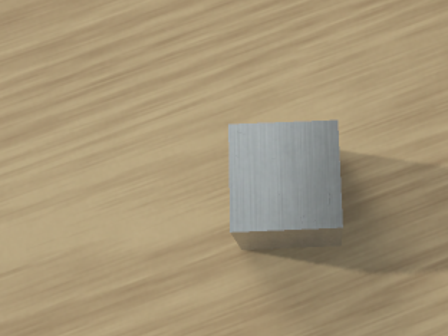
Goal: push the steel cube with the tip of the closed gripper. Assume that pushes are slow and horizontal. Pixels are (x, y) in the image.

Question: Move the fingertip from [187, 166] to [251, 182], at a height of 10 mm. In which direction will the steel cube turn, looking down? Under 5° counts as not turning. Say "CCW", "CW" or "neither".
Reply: neither
